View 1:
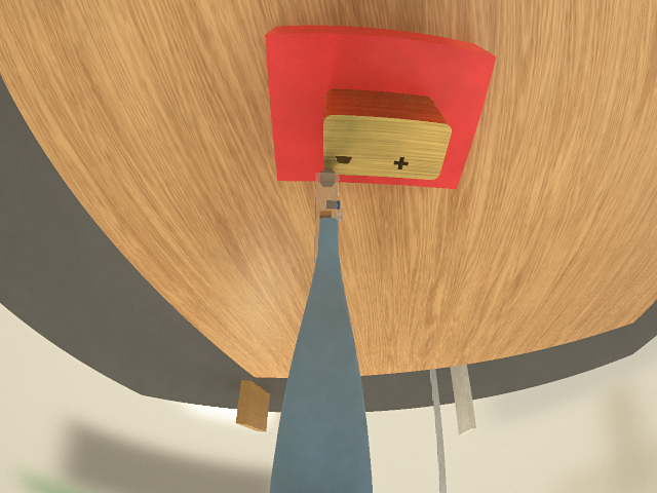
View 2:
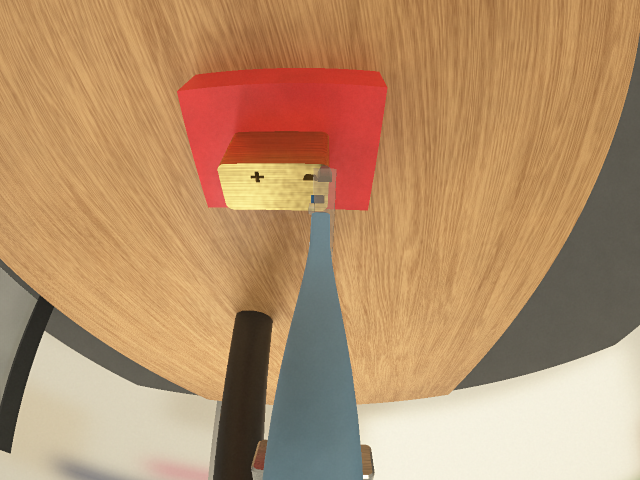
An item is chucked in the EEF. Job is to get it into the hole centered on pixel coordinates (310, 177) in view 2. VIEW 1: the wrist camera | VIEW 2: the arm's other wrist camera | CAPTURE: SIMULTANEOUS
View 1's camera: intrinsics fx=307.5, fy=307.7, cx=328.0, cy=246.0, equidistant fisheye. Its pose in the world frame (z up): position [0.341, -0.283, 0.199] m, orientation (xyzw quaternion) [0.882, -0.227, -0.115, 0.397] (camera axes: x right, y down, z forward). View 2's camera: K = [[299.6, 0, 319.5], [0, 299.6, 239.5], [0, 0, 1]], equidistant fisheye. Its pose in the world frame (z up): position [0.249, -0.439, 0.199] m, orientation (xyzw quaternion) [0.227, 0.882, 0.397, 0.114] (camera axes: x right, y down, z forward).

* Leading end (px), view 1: (327, 171)
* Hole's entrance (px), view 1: (343, 160)
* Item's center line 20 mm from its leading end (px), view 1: (326, 196)
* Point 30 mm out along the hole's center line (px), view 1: (344, 198)
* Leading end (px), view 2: (324, 167)
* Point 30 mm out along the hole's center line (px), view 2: (307, 216)
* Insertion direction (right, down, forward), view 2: [0.02, -0.75, 0.66]
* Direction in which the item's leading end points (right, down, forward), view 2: [0.02, -0.75, 0.66]
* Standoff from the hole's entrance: 0.2 mm
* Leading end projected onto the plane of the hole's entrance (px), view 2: (324, 167)
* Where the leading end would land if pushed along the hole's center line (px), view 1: (327, 171)

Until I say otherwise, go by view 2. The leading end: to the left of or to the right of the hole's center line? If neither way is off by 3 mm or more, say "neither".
Right

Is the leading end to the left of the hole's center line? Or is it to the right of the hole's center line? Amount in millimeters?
7.5 mm right

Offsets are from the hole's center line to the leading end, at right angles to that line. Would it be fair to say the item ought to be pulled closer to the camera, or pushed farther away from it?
pushed
